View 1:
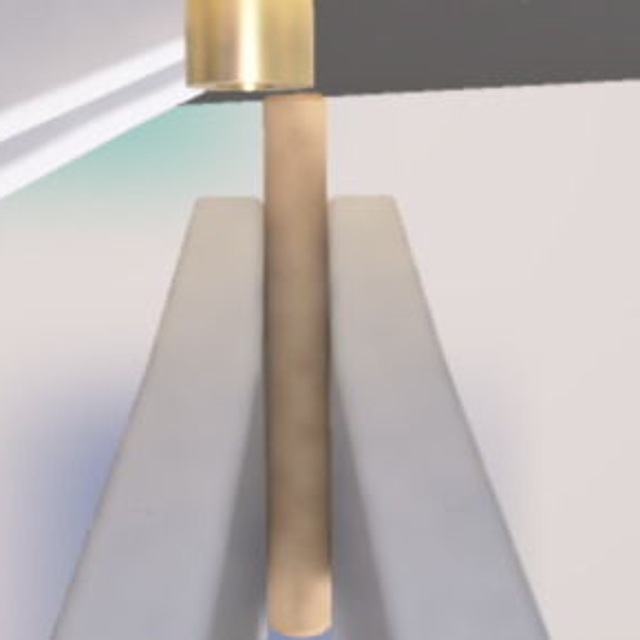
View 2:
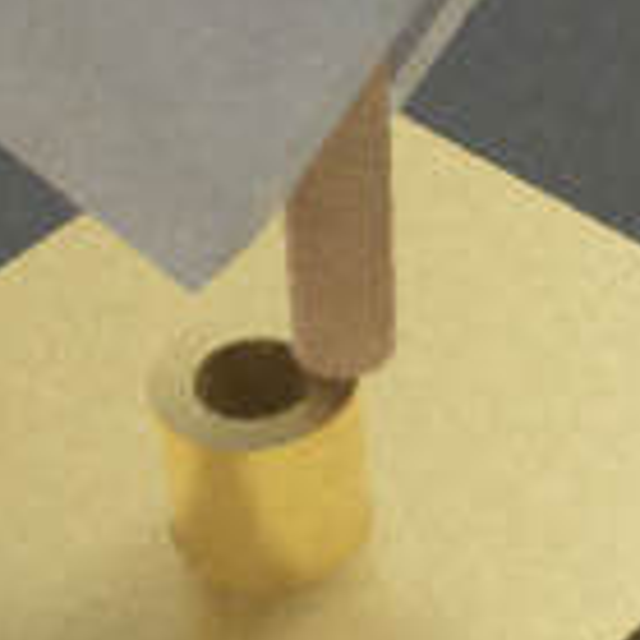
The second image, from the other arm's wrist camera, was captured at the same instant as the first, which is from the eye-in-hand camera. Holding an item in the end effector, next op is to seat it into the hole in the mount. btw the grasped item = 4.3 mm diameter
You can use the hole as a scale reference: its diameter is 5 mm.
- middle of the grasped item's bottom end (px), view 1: (294, 94)
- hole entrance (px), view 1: (249, 86)
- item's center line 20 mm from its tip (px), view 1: (297, 388)
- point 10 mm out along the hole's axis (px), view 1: (249, 236)
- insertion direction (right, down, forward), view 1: [-0.01, -1.00, 0.08]
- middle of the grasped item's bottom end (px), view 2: (344, 349)
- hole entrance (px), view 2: (253, 378)
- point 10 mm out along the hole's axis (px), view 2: (225, 187)
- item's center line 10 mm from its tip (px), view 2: (335, 163)
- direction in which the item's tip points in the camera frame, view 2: [-0.04, 0.69, 0.73]
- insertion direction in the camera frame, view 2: [0.01, 0.71, 0.71]
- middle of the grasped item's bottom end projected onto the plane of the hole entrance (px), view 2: (345, 356)
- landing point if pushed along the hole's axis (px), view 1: (294, 88)
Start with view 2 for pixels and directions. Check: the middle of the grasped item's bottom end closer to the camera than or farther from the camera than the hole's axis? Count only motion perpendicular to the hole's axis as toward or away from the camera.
farther
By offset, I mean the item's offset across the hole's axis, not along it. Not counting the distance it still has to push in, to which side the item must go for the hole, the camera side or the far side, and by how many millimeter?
To the camera side, 0.6 mm.
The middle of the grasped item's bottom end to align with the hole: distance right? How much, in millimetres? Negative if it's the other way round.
-3.8
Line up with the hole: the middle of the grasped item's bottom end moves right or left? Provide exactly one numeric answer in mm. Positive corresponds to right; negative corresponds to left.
-3.8
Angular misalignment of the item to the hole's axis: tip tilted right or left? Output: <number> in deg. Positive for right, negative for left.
-3
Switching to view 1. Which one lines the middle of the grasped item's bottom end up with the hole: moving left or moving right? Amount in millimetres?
3.1 mm left
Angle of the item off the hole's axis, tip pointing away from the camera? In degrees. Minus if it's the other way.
-3
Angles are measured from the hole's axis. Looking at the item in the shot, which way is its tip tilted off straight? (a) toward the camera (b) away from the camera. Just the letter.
a
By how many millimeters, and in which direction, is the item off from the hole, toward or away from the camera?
2.4 mm away from the camera
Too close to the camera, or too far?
Too far.
